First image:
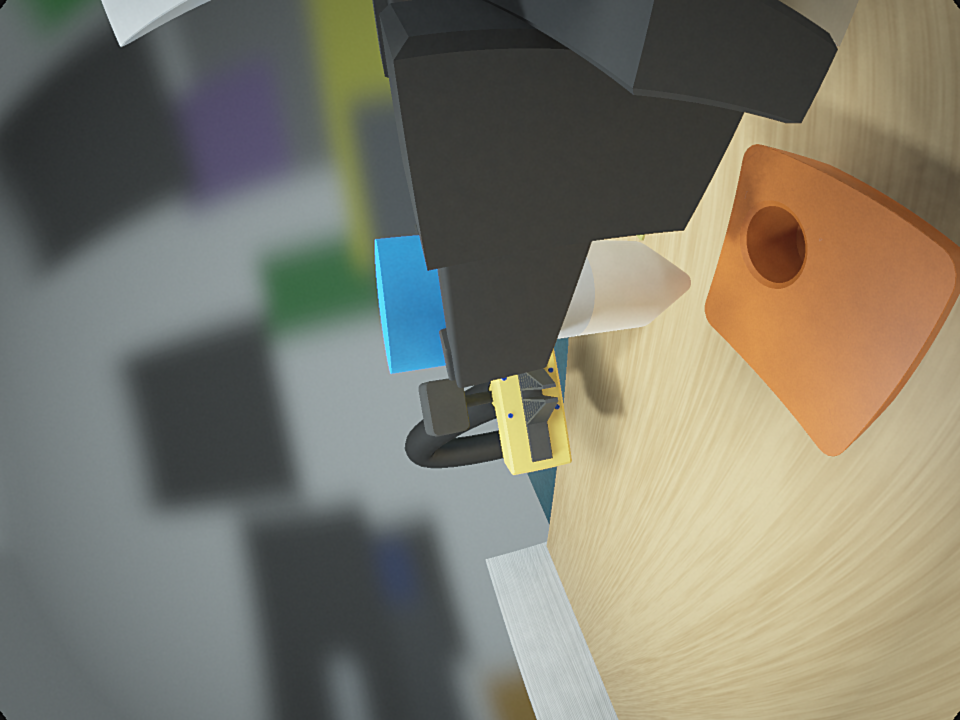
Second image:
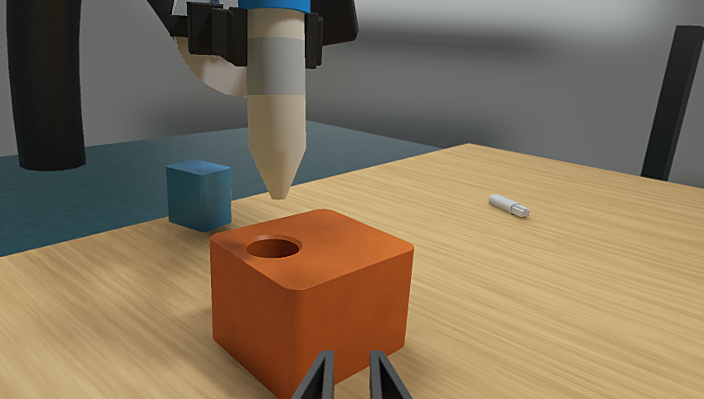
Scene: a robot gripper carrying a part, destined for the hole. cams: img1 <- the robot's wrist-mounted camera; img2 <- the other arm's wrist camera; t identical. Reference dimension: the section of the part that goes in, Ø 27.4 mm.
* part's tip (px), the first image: (683, 282)
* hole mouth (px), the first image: (771, 244)
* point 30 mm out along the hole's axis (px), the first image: (723, 247)
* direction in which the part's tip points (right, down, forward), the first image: [0.95, -0.14, 0.28]
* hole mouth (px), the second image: (272, 245)
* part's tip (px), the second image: (278, 198)
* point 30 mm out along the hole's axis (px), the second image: (273, 193)
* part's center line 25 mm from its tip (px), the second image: (277, 147)
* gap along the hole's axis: 34 mm
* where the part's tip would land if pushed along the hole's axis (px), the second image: (277, 261)
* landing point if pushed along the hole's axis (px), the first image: (741, 273)

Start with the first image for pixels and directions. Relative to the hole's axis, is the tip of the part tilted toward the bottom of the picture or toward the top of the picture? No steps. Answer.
down

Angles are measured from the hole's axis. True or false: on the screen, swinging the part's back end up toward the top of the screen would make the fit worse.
True

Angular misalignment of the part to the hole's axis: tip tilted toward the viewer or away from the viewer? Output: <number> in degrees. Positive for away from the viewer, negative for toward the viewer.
7

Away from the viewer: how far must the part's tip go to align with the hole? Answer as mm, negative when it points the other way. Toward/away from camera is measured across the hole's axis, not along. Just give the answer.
-18

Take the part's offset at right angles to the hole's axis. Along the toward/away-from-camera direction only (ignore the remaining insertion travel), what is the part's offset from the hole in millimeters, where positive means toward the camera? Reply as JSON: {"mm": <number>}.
{"mm": -18}

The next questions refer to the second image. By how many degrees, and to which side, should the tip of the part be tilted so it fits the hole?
2° to the left
